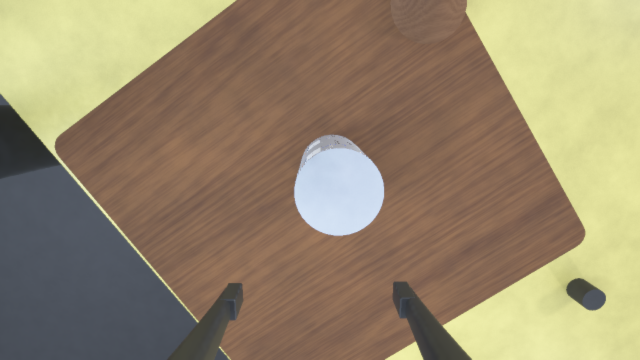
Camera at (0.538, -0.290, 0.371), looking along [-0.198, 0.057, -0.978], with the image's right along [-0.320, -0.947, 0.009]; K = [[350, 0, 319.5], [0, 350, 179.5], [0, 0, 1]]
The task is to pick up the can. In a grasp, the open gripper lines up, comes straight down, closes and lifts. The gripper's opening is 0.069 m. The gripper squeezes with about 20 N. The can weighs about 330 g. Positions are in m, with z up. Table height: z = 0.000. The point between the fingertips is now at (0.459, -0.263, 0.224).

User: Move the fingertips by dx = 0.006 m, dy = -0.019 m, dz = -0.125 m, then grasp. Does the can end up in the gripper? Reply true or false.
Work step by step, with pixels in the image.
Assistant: Open fingertips: (294, 197) and (380, 196)
Their height above the table: 0.098 m
Way in: clear.
The fingers overlap it by 0.024 m from their tips.
Width at the pads: 0.064 m
Once gripped, the pads press on it about 10° from head-on.
Weight: about 330 g
Center of mass: (334, 176), 0.009 m horizontally from the middle of where it's gripped
The pads can hold that.
Answer: true

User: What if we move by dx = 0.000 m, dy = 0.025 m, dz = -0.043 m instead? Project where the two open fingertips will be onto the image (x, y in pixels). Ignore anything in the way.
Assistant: (218, 266) and (336, 265)

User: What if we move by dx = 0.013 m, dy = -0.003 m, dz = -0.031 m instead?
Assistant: (250, 239) and (378, 238)

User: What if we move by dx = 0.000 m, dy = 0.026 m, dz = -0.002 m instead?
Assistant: (191, 307) and (338, 305)

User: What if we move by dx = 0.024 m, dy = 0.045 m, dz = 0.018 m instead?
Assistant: (109, 297) and (279, 295)

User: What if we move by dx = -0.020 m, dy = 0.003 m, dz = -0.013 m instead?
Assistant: (257, 314) and (392, 312)

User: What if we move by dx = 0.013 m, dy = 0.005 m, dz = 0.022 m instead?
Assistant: (207, 296) and (382, 295)

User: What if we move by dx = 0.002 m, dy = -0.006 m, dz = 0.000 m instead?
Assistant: (254, 284) and (404, 282)

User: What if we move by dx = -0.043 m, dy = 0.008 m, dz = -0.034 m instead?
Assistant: (268, 329) and (387, 328)
